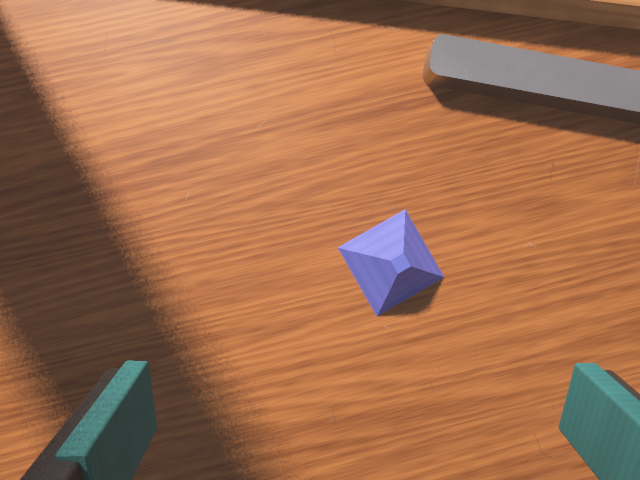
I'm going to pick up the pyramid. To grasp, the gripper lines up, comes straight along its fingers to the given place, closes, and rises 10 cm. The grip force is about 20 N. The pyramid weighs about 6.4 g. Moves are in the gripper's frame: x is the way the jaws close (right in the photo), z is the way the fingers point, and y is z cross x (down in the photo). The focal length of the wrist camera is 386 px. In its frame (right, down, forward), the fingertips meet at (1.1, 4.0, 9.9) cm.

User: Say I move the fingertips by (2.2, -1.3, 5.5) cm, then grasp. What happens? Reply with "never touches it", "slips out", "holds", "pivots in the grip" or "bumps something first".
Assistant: slips out

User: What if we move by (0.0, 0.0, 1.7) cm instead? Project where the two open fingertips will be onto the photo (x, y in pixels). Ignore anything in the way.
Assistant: (176, 356) and (528, 358)

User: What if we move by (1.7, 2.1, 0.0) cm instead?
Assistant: (227, 461) and (609, 460)
